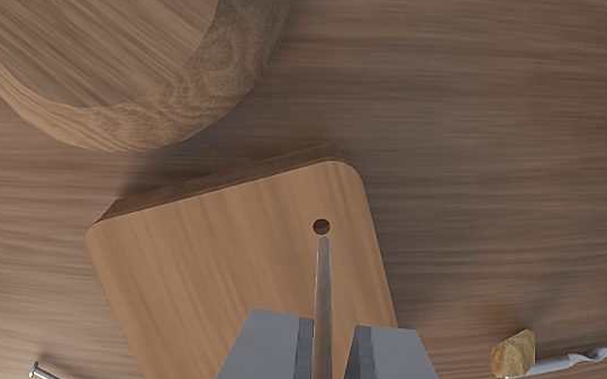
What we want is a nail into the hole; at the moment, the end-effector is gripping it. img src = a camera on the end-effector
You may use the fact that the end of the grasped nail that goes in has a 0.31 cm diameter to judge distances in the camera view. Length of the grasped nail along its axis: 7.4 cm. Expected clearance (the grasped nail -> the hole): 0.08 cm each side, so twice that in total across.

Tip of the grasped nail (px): (324, 236)
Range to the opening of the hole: 13.6 cm
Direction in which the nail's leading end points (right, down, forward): [0.03, -0.17, 0.99]
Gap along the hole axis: 8 mm
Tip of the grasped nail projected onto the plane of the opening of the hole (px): (321, 224)
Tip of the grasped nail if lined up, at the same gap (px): (323, 238)

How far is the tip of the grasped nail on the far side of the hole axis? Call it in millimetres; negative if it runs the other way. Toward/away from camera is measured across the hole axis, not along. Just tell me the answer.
-1

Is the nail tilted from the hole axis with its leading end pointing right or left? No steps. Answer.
Right

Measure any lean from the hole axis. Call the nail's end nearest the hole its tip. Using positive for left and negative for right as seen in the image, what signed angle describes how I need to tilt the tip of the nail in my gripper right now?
4°

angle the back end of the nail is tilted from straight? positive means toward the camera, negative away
+4°

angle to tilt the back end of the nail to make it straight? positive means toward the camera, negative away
-4°
